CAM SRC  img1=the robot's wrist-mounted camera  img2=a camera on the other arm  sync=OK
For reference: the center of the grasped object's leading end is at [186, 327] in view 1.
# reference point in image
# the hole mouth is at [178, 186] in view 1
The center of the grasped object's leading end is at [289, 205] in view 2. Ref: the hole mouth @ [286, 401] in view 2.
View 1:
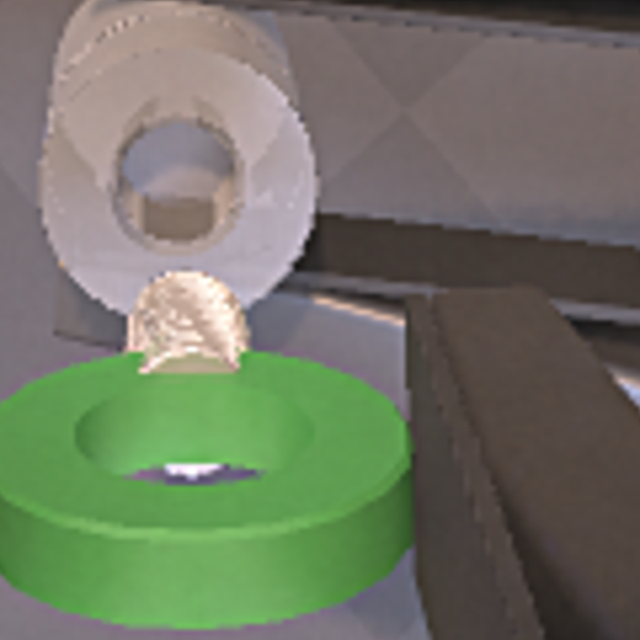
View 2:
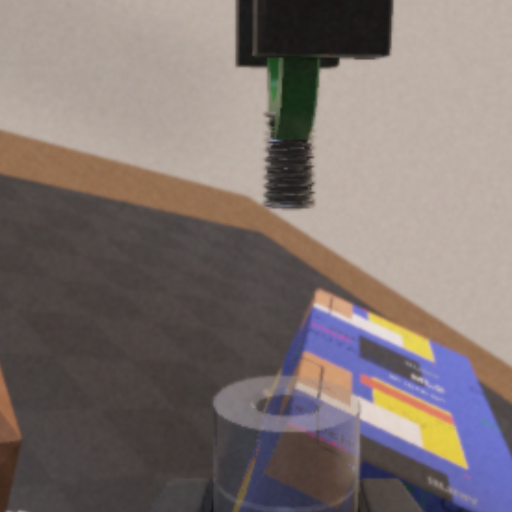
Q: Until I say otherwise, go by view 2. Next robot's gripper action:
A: It's lined up and straight, so push it straight in.
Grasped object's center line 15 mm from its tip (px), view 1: [194, 461]
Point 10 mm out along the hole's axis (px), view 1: [181, 244]
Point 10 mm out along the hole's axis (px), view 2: [287, 313]
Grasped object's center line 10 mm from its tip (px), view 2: [290, 113]
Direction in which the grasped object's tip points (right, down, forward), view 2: [-0.01, 0.99, 0.11]
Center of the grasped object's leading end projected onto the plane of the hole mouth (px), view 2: [286, 401]
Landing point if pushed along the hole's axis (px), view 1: [178, 186]
